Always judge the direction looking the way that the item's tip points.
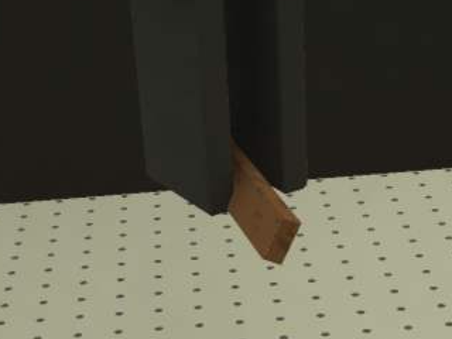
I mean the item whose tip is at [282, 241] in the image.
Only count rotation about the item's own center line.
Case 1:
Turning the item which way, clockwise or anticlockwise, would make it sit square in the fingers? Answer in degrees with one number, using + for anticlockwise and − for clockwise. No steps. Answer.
-28.4
